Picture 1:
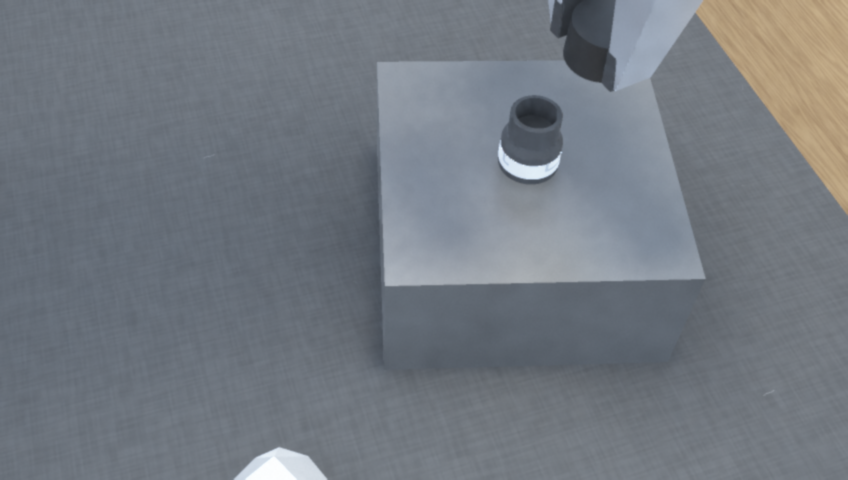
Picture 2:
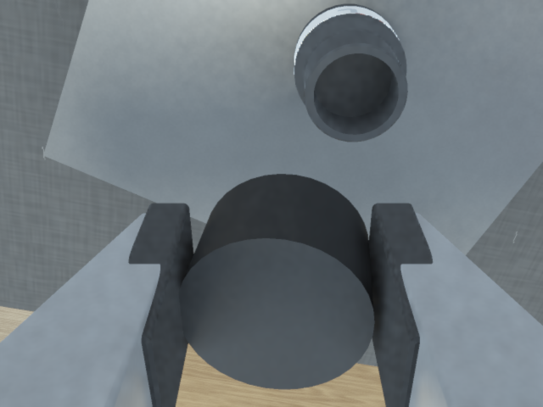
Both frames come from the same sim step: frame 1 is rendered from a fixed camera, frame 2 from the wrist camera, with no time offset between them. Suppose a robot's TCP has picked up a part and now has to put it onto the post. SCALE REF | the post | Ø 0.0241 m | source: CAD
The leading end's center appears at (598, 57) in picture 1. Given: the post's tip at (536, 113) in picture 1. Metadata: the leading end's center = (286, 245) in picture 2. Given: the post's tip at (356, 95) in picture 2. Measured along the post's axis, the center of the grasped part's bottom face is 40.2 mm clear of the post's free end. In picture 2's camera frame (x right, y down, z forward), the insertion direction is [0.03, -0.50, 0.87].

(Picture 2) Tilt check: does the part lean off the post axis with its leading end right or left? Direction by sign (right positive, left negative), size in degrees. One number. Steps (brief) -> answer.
Leading end at (286, 245)
10 mm back along its center line: (280, 280)
If it were straight, that would be at (284, 280)
The difference has a component of 4.1 px left
At about 5.95 px/mm, that's 4.1 / 5.95 = 0.7 mm
Its tail end leans asin(0.7 / 10) = 4° that way, so its leading end points right
So: +4

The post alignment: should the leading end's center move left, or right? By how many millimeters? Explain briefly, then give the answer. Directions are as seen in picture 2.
Leading end at (286, 245), post at (356, 95)
Gap along the axis ≈ 40.2 mm
Pushed straight on, it lands at (290, 152)
Its miss has a component of 70.5 px left
Scale that way ≈ 4.17 px/mm
Offset = 70.5 / 4.17 = 16.9 mm
So: 16.9 mm right

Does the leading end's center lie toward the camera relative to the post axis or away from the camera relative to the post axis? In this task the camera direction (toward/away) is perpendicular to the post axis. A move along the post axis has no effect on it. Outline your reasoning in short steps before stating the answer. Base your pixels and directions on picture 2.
Picture 2: leading end at (286, 245), post at (356, 95)
Picture 1: leading end at (598, 57), post at (536, 113)
Let g be the gap along the axis, d the offset away from picture 2's camera, and s the offset to the right in picture 2
s ≈ -16.9 mm
In picture 2 it looks 22.7 mm out along the axis: 0.34 g + 0.92 d + 0.18 s = 22.7
In picture 1 it looks 27.2 mm out along the axis: 0.71 g + 0.51 d + 0.48 s = 27.2
Solving: g = 40.3 mm, d = 13.1 mm
So: Away

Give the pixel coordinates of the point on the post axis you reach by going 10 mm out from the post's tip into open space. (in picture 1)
(539, 97)

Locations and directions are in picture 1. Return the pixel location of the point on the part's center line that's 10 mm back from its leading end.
(603, 39)

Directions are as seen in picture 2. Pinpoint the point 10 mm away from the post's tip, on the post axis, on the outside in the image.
(360, 111)

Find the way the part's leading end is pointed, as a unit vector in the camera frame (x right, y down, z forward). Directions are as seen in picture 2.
[0.10, -0.49, 0.86]

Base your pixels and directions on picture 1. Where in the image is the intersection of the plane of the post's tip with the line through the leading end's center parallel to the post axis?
(582, 123)
